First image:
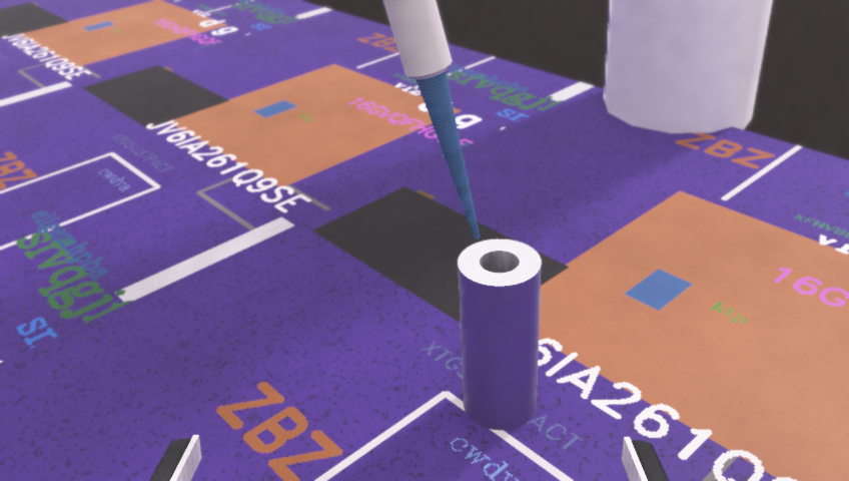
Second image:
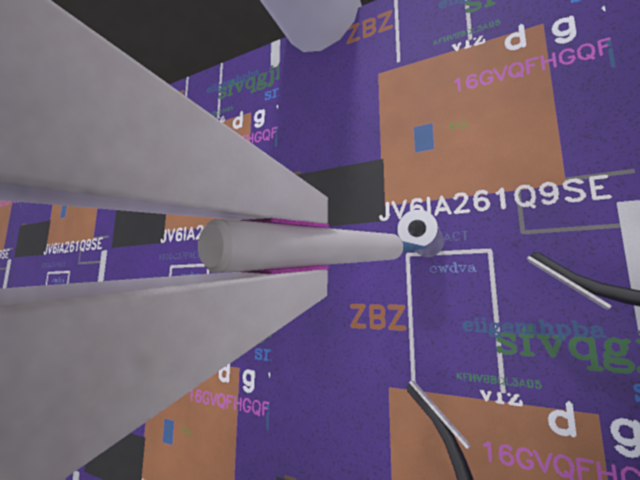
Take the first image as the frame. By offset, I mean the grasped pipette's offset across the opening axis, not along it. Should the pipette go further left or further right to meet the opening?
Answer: right
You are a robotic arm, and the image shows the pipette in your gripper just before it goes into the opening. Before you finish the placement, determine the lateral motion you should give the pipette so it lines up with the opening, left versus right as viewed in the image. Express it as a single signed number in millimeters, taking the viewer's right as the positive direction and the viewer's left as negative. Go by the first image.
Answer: +5 mm
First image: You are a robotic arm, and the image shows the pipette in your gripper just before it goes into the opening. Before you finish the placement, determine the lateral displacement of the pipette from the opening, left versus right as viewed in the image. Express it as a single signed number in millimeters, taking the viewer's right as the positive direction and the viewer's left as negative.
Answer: -5 mm
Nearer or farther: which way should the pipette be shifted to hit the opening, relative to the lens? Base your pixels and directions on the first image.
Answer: Farther
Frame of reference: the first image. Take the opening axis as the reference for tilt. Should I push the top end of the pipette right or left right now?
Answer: Right
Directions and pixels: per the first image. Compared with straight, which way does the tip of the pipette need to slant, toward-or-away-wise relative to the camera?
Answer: Away from the camera
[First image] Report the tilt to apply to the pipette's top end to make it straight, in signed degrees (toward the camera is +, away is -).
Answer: +3°
